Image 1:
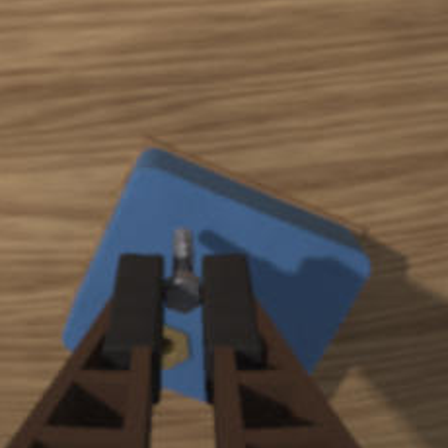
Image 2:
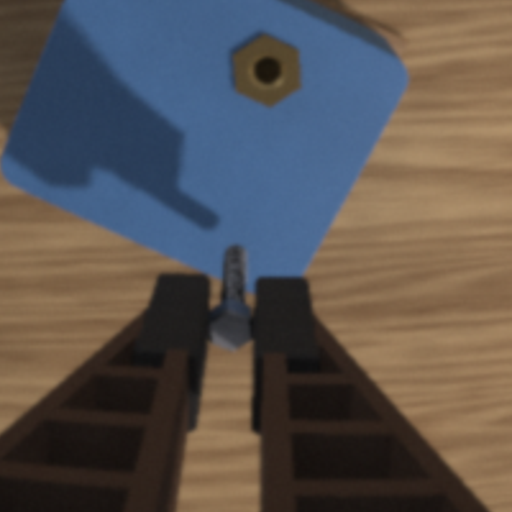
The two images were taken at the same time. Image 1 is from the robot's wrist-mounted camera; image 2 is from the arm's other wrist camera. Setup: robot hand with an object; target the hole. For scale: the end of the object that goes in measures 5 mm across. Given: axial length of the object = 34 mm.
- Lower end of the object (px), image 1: [183, 235]
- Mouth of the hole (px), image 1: [164, 348]
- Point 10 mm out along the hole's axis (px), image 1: [163, 366]
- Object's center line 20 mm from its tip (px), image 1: [183, 269]
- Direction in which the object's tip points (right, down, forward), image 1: [0.00, -0.13, 0.99]
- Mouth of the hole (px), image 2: [267, 71]
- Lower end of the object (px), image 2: [235, 254]
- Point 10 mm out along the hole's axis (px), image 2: [267, 83]
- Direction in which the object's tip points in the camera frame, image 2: [0.05, -0.25, 0.97]
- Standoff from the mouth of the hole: 7 mm
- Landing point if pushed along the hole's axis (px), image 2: [236, 240]
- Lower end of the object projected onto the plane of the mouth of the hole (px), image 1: [183, 226]
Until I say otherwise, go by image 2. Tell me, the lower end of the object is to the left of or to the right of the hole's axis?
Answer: Left
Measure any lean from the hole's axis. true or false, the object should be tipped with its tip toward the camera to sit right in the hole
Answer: true
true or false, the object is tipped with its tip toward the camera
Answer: false
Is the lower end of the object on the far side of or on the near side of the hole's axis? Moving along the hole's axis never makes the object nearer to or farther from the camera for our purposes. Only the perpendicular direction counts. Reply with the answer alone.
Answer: Far side
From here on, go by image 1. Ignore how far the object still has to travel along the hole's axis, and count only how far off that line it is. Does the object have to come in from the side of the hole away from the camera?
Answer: No
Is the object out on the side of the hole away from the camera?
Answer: No
